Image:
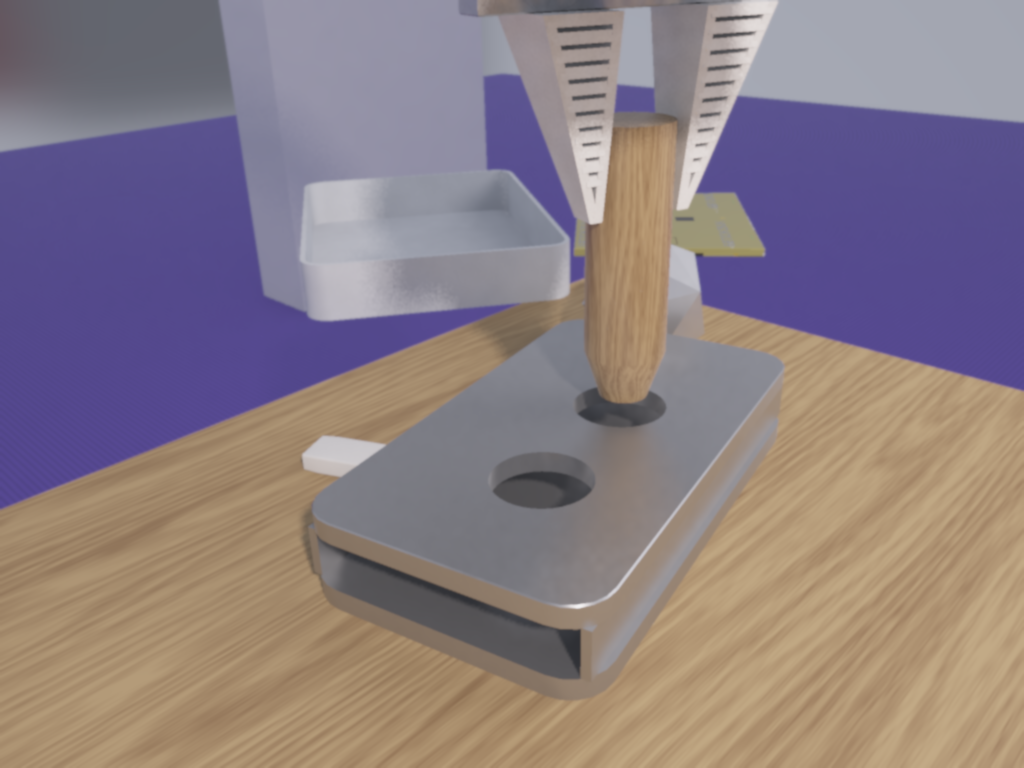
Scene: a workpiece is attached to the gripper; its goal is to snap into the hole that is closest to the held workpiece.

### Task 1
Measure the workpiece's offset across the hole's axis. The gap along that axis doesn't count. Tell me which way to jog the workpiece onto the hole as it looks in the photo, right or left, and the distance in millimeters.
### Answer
Left, 1.1 millimeters

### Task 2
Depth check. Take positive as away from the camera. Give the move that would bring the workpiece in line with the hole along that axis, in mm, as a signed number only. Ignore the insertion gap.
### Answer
+1.2

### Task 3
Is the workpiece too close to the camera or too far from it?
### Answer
Too close

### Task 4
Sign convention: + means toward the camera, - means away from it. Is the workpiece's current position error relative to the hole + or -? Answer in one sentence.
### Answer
The error is +.
